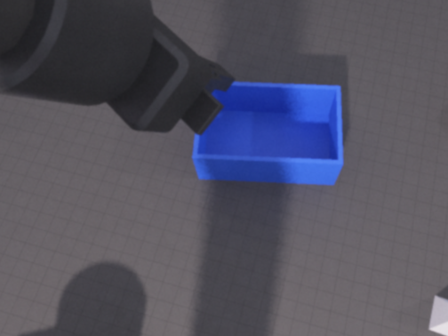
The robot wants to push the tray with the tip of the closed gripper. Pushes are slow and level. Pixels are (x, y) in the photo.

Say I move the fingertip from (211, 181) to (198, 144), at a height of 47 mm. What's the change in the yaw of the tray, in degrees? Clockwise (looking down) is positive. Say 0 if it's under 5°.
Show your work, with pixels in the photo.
In the photo, it goes mostly up.
The center of mass is at (268, 136). Projected to the push's height, it's at (268, 124).
The push's line passes left of the center of mass.
Pushing up, left of the center of mass, turns it clockwise.
Answer: 17
